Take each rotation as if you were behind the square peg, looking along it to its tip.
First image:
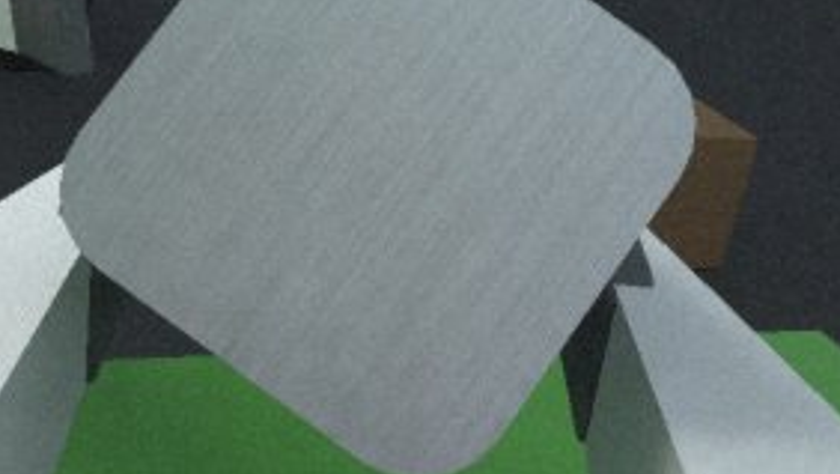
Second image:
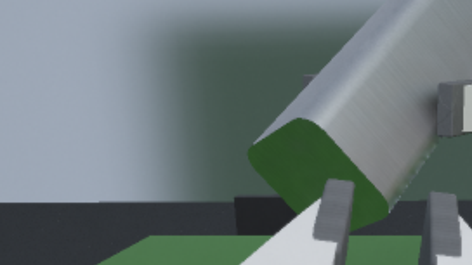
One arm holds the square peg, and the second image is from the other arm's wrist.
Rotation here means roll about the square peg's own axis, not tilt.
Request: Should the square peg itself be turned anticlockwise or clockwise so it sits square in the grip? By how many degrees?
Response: 28.9° anticlockwise

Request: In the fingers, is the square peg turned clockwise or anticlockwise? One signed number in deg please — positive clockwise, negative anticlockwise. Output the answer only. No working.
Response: +28.9
